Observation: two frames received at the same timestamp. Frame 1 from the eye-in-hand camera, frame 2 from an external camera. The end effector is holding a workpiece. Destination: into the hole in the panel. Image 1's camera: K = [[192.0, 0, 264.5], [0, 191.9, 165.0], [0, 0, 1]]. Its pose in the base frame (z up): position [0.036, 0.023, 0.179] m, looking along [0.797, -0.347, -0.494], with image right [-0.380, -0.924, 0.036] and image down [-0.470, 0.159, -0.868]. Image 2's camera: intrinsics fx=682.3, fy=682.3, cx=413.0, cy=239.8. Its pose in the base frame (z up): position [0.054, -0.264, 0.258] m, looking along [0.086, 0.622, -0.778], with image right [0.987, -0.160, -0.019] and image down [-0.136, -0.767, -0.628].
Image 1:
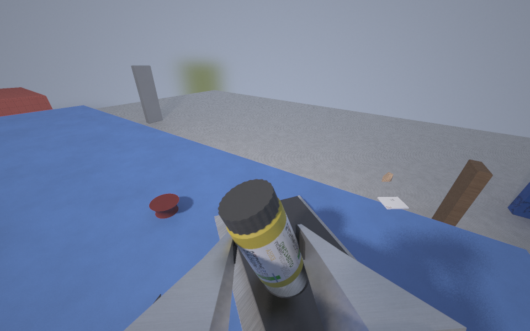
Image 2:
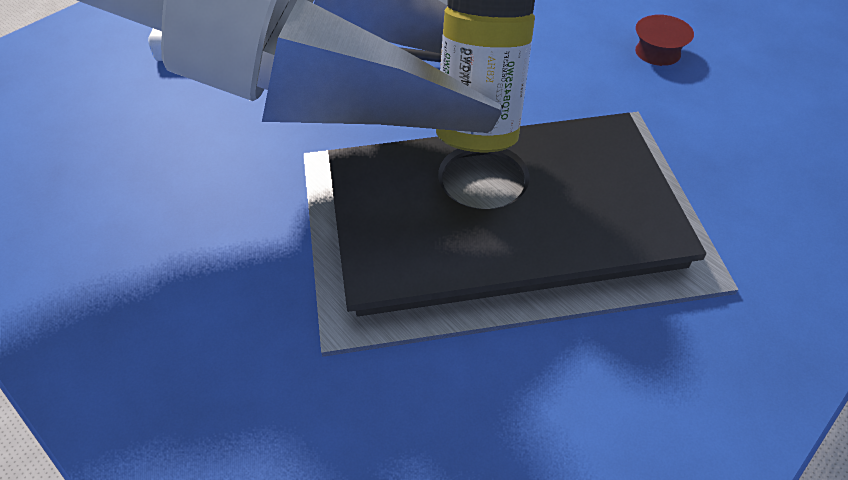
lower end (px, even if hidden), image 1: (279, 262)
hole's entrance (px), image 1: (283, 270)
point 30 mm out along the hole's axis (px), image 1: (287, 247)
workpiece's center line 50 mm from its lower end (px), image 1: (257, 221)
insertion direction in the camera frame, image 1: [-0.04, 0.87, 0.49]
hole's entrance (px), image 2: (483, 174)
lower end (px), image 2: (476, 138)
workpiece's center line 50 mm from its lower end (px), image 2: (487, 31)
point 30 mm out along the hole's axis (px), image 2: (487, 128)
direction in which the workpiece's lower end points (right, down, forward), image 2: [-0.05, 0.87, 0.49]
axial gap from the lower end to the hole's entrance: 18.6 mm
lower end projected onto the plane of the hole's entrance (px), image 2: (474, 165)
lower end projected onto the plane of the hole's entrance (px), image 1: (278, 276)
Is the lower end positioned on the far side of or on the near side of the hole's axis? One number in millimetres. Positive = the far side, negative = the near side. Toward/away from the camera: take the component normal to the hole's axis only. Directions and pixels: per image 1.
-6.4
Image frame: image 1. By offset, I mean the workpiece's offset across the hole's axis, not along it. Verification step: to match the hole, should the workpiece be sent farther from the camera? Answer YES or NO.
YES
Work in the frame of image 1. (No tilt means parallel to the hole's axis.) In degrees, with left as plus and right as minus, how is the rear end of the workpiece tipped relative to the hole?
+21.2°
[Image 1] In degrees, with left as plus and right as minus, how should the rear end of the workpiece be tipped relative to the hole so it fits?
-21.2°
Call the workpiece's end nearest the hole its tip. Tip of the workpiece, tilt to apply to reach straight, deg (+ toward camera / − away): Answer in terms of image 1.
5.4°
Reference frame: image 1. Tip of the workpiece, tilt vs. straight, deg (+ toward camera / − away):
-5.4°
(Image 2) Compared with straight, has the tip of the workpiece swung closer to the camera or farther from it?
closer
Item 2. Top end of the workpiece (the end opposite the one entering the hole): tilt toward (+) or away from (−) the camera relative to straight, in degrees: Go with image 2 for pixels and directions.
-21.8°
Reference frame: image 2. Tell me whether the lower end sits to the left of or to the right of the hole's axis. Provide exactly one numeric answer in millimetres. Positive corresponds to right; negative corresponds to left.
-4.8
